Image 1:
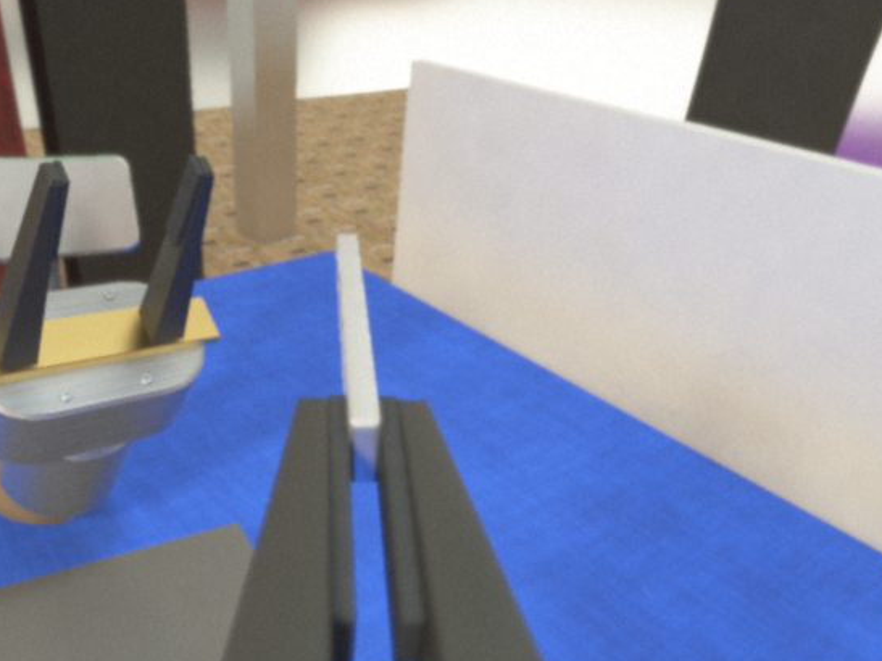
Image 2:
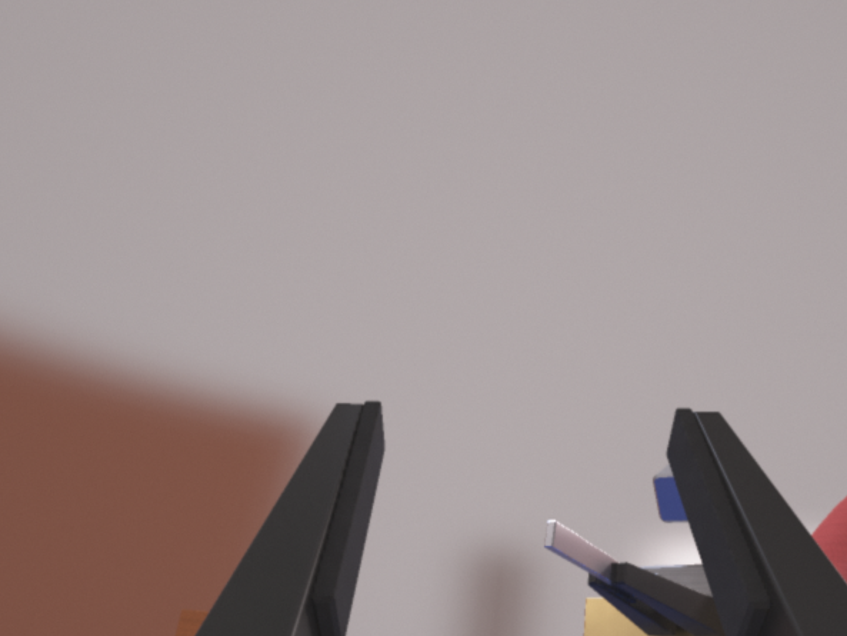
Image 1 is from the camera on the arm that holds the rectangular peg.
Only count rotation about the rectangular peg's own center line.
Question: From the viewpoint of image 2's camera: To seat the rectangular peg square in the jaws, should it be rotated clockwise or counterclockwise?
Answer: counterclockwise
